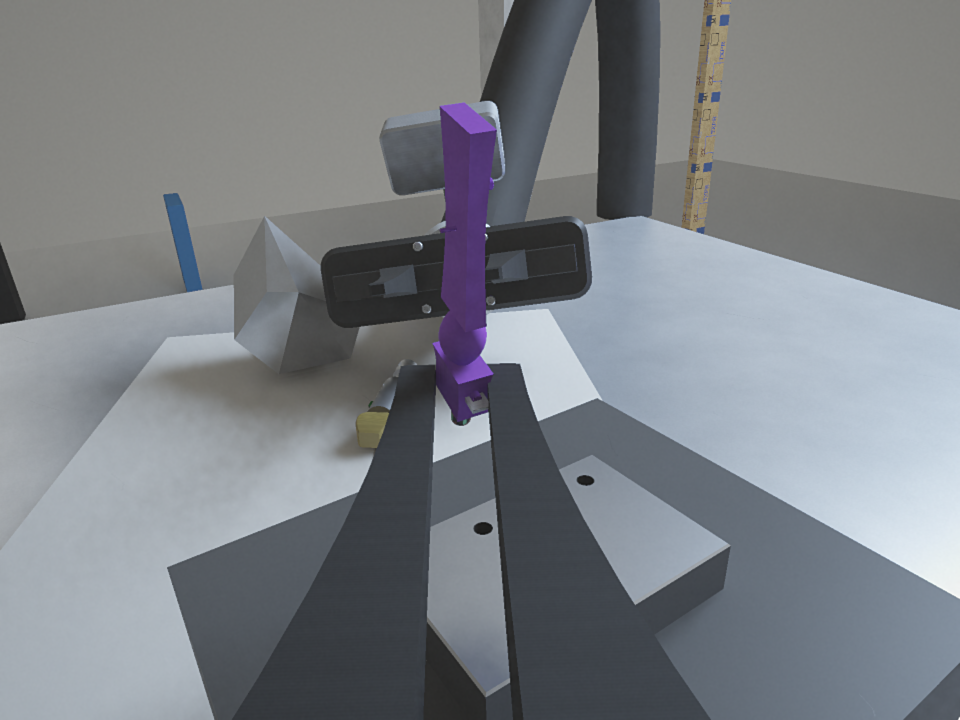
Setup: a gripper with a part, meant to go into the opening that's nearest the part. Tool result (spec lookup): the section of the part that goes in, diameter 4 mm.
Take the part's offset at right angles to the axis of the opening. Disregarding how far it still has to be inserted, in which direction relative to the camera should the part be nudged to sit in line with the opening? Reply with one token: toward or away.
away
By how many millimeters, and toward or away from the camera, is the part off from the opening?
0.7 mm toward the camera.
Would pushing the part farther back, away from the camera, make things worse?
No
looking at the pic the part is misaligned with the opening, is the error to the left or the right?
to the left
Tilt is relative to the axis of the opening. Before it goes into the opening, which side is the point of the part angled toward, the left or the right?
It's angled toward the left.
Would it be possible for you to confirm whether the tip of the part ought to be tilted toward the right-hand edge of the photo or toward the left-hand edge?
It ought to be tilted toward the right-hand edge.
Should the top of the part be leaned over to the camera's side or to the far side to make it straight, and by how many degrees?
To the far side, 15.8 degrees.
